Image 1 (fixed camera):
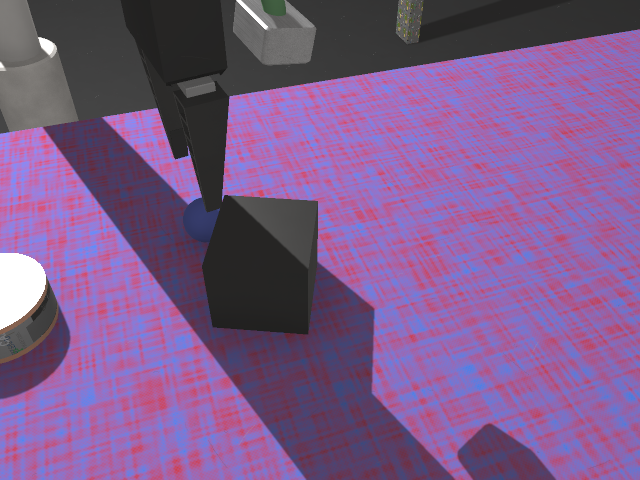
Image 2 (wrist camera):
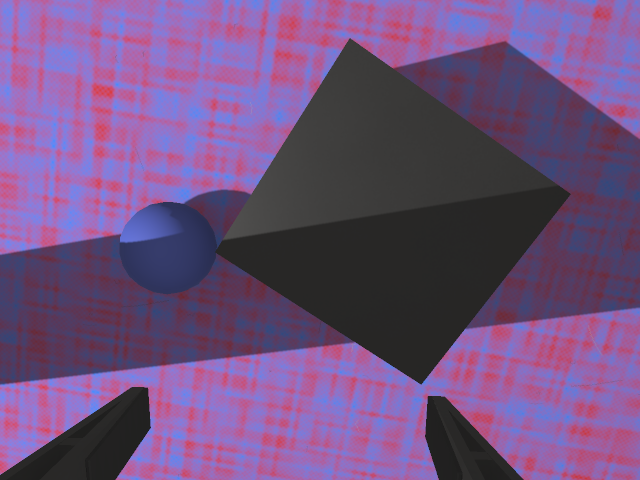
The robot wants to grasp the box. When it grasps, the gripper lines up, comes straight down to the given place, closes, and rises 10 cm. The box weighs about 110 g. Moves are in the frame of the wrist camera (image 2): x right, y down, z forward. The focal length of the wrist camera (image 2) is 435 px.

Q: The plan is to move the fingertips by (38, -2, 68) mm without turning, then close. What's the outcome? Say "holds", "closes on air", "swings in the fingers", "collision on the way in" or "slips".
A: slips

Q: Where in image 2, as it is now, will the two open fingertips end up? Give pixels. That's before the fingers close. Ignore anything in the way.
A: (315, 334) and (481, 339)

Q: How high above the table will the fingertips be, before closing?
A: 44 mm
